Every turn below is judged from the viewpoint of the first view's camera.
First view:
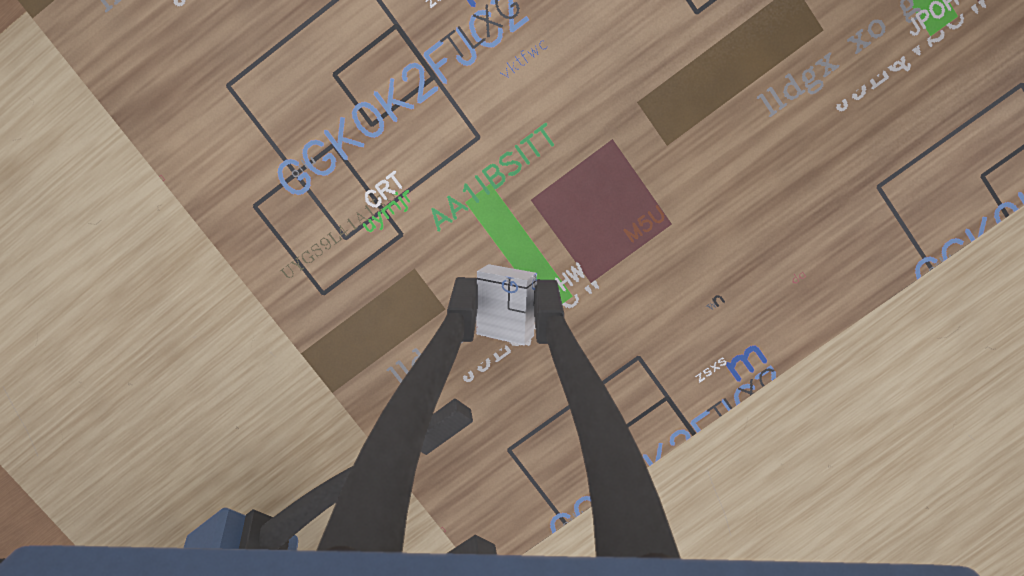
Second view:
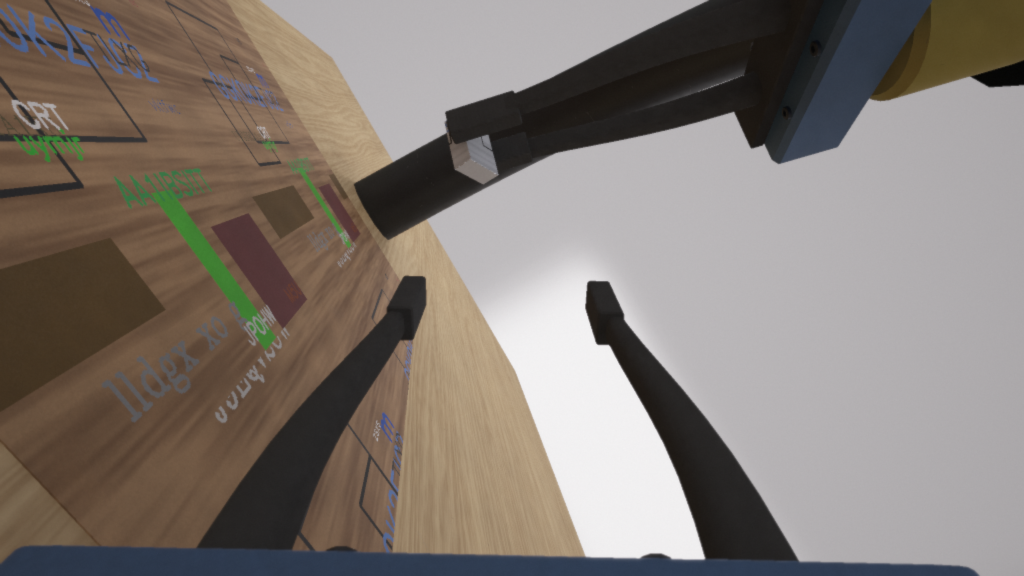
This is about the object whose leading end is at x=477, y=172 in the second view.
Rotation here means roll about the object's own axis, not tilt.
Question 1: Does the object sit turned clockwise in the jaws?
Yes

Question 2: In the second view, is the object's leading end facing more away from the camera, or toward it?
Toward
